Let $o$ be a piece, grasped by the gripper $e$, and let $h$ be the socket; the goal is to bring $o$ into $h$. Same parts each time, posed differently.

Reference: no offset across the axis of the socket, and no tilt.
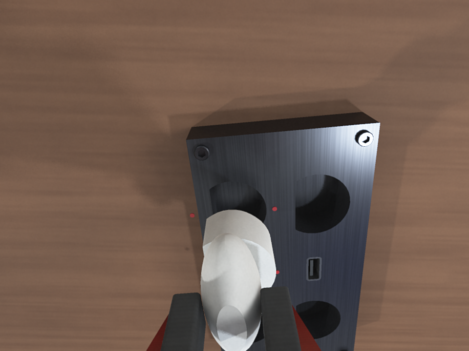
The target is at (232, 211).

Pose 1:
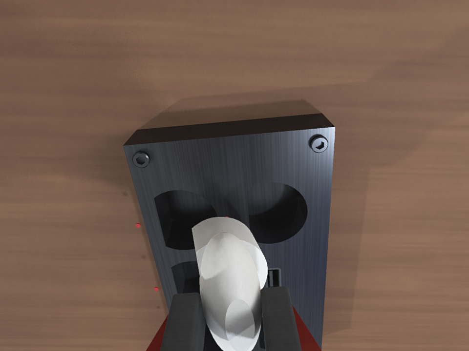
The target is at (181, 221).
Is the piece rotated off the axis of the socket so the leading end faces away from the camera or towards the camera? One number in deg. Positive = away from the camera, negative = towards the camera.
+10
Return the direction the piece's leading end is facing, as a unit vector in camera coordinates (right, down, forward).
[-0.21, -0.31, 0.93]

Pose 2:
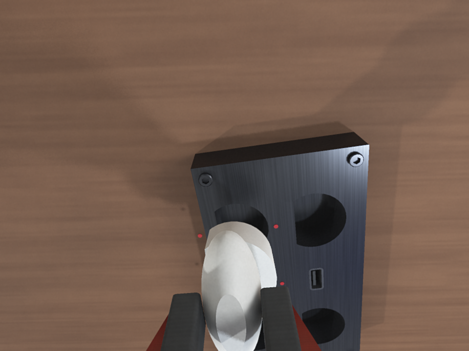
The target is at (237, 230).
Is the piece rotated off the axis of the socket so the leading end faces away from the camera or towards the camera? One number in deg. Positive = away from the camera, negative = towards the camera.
+12
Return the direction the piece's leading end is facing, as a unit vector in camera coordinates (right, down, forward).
[0.02, -0.23, 0.97]

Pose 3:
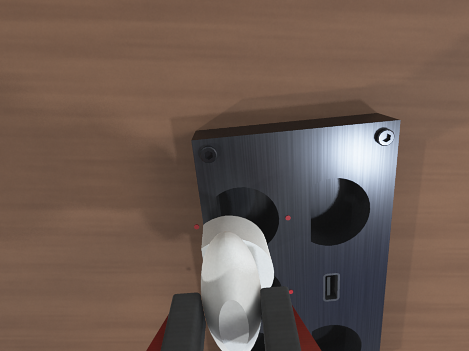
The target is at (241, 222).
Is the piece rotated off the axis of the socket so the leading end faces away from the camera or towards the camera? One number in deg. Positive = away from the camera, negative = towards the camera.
0
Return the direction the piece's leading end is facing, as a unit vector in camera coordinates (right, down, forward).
[-0.06, -0.33, 0.94]

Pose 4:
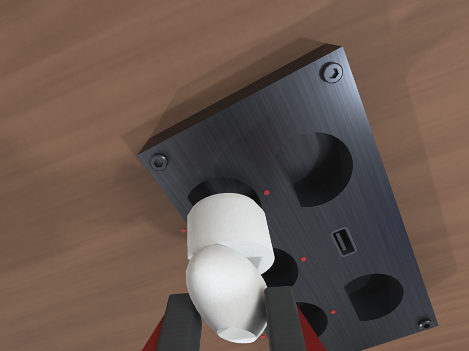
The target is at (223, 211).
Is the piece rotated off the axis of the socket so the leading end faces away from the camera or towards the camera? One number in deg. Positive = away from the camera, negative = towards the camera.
-21
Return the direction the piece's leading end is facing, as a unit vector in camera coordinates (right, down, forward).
[-0.11, -0.73, 0.68]

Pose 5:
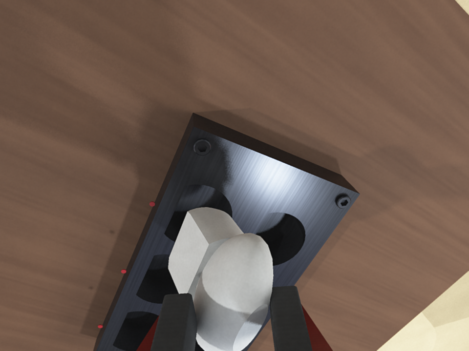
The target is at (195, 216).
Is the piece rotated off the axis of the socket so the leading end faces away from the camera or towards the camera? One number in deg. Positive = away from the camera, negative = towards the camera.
-5
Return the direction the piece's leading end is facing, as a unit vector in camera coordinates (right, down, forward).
[-0.46, -0.48, 0.74]
